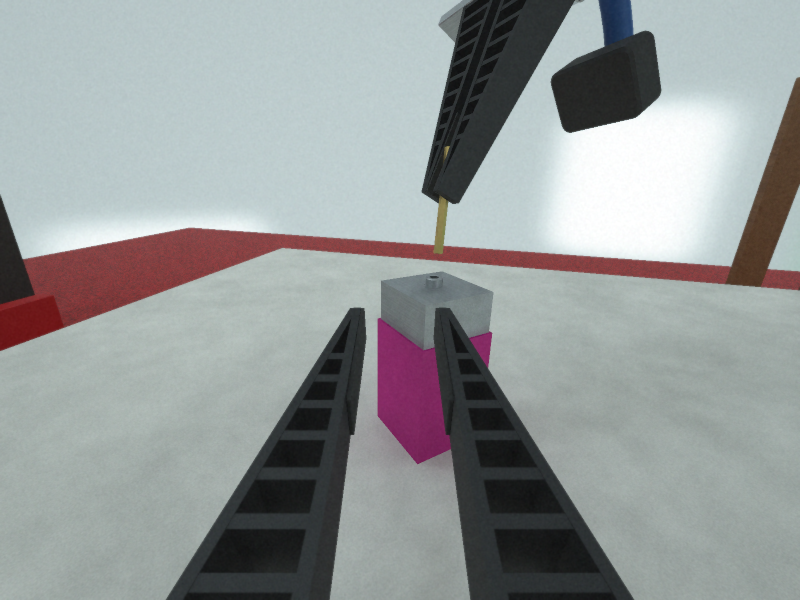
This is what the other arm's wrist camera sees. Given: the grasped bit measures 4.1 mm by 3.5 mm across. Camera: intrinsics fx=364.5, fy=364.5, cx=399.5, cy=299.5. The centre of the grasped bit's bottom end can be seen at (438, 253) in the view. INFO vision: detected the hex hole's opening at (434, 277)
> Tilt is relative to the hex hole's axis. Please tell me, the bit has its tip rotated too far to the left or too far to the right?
Too far to the left.
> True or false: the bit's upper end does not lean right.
false
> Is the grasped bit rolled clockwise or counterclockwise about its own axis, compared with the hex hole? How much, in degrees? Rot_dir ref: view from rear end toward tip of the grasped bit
Unclear from this view: probably between 32 deg clockwise and 18 deg counterclockwise. I'd look again from closer, or from another side.
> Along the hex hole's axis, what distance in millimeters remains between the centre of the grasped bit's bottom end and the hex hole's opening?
11.0 mm
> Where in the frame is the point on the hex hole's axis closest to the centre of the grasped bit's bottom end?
(435, 253)
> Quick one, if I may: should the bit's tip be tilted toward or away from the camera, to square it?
Away
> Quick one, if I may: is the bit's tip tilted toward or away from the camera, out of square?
Toward
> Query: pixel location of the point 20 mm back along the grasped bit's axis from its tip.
(443, 207)
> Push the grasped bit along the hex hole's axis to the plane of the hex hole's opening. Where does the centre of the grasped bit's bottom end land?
(436, 277)
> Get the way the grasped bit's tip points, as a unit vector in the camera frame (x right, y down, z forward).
[-0.09, 0.99, 0.15]
